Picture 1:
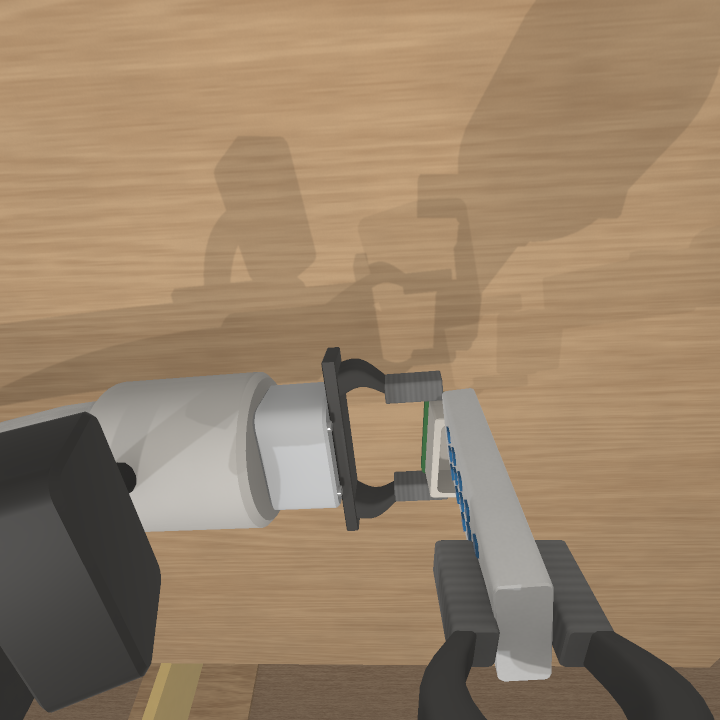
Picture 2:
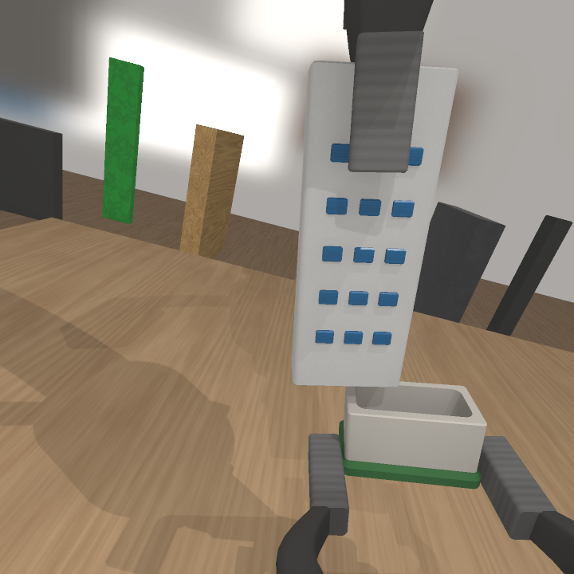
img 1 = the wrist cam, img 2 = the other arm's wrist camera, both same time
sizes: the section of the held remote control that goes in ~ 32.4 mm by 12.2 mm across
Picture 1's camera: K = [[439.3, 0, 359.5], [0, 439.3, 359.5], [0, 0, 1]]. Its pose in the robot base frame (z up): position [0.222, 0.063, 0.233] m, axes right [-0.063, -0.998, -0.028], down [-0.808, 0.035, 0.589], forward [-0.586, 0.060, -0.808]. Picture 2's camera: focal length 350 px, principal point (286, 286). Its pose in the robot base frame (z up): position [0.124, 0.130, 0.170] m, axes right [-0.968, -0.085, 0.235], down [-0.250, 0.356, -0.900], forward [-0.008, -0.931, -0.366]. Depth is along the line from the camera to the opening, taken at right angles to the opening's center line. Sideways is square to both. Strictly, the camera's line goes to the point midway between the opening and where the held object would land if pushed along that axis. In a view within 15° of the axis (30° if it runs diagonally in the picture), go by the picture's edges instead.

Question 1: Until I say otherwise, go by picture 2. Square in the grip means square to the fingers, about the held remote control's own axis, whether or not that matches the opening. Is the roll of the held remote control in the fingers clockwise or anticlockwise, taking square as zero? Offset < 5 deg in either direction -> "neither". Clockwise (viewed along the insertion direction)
anticlockwise
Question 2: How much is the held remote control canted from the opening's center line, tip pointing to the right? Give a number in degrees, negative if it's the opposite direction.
-3
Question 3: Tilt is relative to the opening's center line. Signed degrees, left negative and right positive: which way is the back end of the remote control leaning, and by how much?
+3°
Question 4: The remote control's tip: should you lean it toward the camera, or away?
toward
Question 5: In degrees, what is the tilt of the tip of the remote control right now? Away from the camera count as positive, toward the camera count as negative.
+2°
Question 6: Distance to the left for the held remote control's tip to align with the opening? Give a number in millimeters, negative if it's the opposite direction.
-21
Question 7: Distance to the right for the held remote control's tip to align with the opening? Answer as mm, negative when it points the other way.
21
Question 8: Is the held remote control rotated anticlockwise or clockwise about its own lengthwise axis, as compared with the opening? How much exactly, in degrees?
anticlockwise, 9 deg
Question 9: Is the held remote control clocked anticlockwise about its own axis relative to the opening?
yes
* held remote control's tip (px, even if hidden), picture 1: (460, 425)
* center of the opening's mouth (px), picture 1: (455, 460)
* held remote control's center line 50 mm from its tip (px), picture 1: (489, 522)
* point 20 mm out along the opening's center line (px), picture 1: (465, 490)
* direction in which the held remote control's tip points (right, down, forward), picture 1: [0.04, -0.42, 0.91]
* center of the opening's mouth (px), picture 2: (410, 398)
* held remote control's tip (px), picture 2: (343, 375)
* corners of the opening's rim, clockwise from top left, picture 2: (354, 381), (459, 389), (475, 418), (356, 408)
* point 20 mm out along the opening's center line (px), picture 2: (417, 342)
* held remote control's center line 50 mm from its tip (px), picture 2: (362, 215)
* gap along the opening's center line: 7 mm
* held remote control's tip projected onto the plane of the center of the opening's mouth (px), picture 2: (341, 395)
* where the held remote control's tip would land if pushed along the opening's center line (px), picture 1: (456, 415)
